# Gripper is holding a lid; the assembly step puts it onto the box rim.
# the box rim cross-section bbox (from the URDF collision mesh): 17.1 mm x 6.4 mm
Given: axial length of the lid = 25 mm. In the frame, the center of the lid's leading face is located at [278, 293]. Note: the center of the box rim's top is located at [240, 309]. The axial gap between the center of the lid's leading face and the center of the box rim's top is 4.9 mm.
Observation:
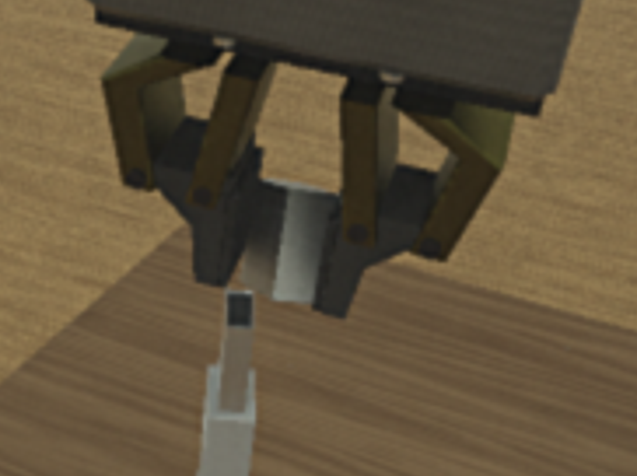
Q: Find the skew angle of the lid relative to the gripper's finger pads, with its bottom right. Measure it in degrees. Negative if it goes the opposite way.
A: 4
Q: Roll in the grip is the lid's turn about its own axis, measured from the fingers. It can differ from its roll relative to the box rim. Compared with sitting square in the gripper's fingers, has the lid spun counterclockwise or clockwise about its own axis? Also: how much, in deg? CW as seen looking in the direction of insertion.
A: 30 deg counterclockwise
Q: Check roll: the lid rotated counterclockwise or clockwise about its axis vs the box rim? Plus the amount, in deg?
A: 16 deg counterclockwise
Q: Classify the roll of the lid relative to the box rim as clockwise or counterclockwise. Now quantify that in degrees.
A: 16 deg counterclockwise
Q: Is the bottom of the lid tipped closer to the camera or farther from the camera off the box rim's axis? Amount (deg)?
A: 22 deg closer
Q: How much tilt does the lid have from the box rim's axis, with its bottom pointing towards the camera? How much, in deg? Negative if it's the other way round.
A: 22
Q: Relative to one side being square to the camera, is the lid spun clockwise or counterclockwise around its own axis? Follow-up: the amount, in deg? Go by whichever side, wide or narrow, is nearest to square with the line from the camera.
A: 22 deg counterclockwise
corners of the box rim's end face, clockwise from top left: [226, 289], [253, 291], [254, 329], [226, 327]
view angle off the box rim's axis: 59 deg
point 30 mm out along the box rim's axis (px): [252, 192]
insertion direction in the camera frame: [-0.06, 0.87, 0.49]
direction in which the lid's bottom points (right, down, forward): [-0.14, 0.98, 0.14]
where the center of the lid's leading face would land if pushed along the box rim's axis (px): [276, 311]
